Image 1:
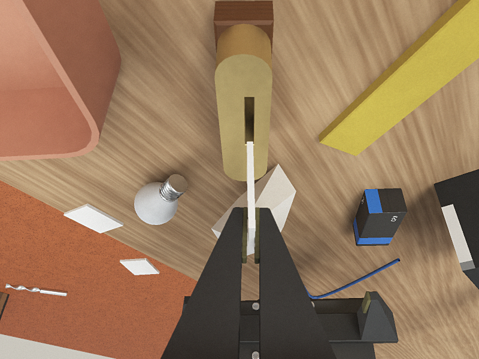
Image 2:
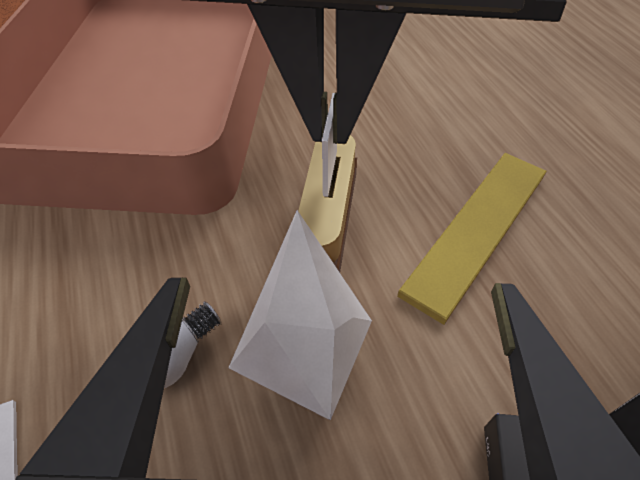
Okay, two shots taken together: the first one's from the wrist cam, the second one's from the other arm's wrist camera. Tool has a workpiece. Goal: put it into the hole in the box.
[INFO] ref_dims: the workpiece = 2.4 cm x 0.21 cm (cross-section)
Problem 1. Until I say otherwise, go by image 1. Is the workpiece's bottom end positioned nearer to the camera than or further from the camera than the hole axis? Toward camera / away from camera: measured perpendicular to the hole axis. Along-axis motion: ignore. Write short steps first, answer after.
Image 1: leading end at (249, 159), hole at (249, 122)
Image 2: leading end at (330, 173), hole at (332, 176)
Let g be the gap along the axis, d the offset away from image 1's camera, and s the offset to the right in image 1
s ≈ 0.2 mm
In image 1 it looks 13.7 mm out along the axis: 0.73 g + 0.68 d = 13.7
In image 2 it looks 1.1 mm out along the axis: 0.7 g - 0.71 d - 0.11 s = 1.1
Solving: g = 10.6 mm, d = 8.8 mm
Answer: further

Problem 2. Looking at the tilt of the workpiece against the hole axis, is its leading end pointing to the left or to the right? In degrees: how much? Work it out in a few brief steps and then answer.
Leading end at (249, 159)
30 mm back along its center line: (251, 235)
If it were straight, that would be at (249, 232)
The difference has a component of 1.9 px to the right
At about 3.02 px/mm, that's 1.9 / 3.02 = 0.6 mm
Its back end leans asin(0.6 / 30) = 1° that way, so its leading end points to the left
Answer: left, 1 degree

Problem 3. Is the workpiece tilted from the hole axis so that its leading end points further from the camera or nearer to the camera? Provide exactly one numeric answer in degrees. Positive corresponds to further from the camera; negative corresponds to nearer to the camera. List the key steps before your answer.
Leading end at (249, 159)
30 mm back along its center line: (251, 235)
If it were straight, that would be at (249, 232)
The difference has a component of 3.8 px further from the camera
At about 1.35 px/mm, that's 3.8 / 1.35 = 2.8 mm
Its back end leans asin(2.8 / 30) = 5° that way, so its leading end points nearer to the camera
Answer: -5
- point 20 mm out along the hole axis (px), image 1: (249, 166)
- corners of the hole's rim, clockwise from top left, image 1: (244, 97), (254, 97), (253, 144), (245, 144)
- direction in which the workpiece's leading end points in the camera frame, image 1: [-0.01, -0.87, 0.49]
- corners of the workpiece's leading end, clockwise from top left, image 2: (332, 151), (336, 152), (327, 197), (322, 196)
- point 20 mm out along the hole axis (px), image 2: (332, 141)
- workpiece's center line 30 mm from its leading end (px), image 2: (330, 120)
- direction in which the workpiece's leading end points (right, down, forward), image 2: [0.01, 0.51, 0.86]
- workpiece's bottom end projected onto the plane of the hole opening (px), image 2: (330, 190)
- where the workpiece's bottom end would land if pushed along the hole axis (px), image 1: (249, 138)
